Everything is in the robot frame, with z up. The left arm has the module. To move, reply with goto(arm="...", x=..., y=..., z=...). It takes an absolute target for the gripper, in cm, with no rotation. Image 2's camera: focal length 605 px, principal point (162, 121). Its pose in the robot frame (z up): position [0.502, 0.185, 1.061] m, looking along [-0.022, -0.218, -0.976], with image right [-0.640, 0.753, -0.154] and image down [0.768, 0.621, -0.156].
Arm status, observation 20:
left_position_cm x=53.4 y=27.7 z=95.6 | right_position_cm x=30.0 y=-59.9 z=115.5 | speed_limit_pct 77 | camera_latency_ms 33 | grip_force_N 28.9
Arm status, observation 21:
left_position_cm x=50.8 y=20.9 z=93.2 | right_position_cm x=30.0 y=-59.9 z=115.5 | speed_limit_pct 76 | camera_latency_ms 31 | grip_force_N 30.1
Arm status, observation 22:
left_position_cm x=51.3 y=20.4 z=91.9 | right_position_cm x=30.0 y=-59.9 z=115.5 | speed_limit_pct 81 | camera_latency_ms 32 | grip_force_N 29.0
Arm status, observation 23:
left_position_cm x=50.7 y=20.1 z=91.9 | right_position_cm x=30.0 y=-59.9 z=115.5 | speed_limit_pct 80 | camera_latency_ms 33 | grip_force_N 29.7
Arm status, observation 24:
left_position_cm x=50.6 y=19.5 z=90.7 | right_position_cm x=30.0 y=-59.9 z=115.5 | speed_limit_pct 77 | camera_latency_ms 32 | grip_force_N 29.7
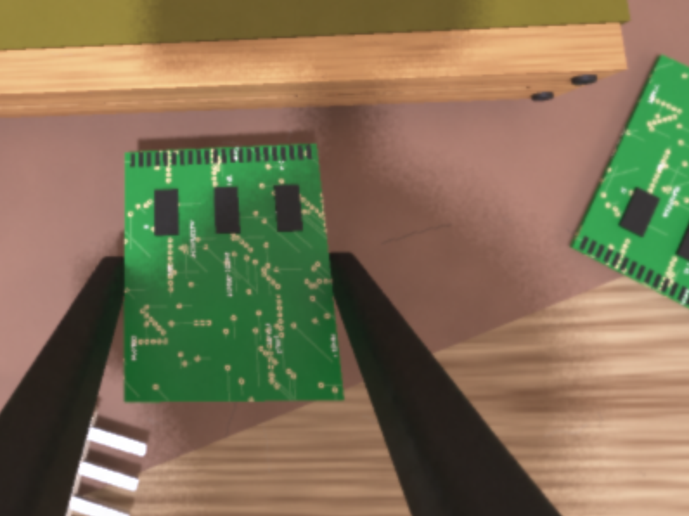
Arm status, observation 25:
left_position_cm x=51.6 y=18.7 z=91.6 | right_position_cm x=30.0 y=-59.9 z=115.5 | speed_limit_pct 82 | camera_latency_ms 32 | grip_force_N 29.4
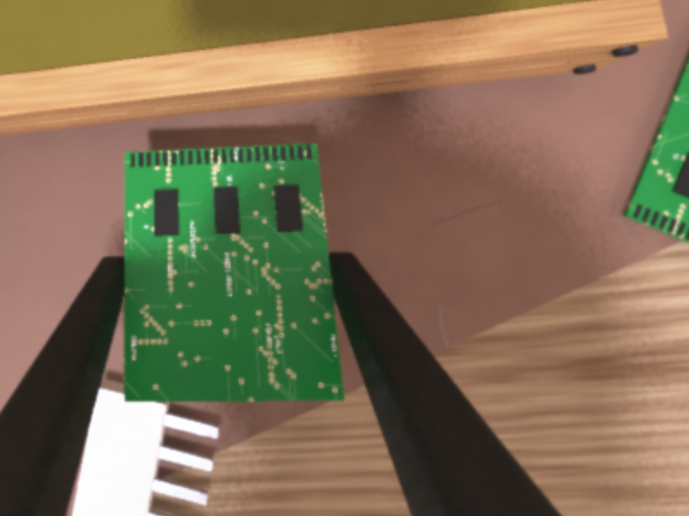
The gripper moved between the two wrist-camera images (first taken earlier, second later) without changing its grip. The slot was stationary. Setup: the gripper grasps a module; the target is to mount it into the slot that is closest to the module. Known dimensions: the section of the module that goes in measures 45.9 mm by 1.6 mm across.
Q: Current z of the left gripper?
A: 91.6
